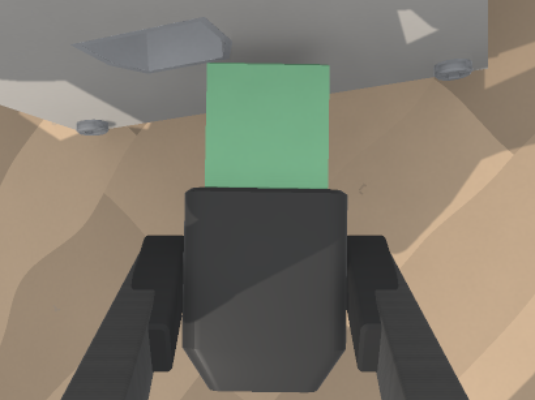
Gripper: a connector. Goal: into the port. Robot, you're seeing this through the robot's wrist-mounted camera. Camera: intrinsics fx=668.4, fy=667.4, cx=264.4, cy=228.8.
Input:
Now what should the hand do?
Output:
Tilt the connector's tail end 4.8° right and 2.2° towards the camera, pivoting on its tip. Twist it 19.0° counterclockwise, as seen from its tail end. Move the connector 14.5 mm left and 5.0 mm towards the camera. Then guide it straight in.
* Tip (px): [267, 75]
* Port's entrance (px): [163, 50]
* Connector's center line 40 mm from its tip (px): [263, 350]
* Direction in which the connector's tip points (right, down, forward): [0.02, -1.00, 0.04]
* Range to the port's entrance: 9.7 cm
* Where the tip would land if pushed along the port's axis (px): [266, 56]
